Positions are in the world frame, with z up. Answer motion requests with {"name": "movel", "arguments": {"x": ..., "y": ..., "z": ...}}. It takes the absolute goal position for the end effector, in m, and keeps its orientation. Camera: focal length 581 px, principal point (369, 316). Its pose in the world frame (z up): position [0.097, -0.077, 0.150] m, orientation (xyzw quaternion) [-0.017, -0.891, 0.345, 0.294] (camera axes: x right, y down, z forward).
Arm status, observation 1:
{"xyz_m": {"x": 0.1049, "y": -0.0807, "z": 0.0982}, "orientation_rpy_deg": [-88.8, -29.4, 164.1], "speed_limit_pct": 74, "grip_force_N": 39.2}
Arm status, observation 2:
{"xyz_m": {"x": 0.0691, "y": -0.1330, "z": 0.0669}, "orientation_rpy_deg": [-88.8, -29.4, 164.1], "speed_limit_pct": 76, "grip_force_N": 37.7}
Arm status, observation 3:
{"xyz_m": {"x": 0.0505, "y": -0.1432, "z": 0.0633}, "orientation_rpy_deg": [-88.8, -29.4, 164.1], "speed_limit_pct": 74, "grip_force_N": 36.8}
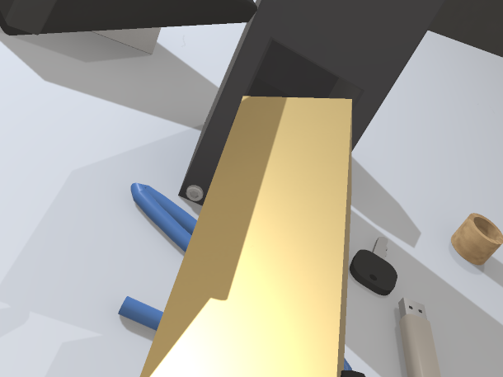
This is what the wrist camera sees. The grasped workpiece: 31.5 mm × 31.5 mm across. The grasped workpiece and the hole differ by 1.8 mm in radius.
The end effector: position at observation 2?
{"x": 0.0691, "y": -0.1330, "z": 0.0669}

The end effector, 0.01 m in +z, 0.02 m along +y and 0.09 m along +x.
{"name": "movel", "arguments": {"x": 0.1405, "y": -0.1232, "z": 0.0733}}
